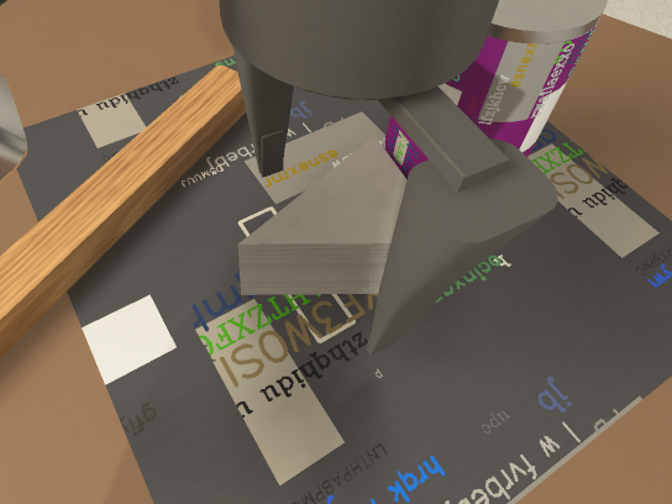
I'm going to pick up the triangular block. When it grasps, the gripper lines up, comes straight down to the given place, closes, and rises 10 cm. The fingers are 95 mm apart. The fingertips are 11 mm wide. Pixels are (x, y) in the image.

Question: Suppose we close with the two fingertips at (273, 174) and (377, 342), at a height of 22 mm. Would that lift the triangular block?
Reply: Yes.
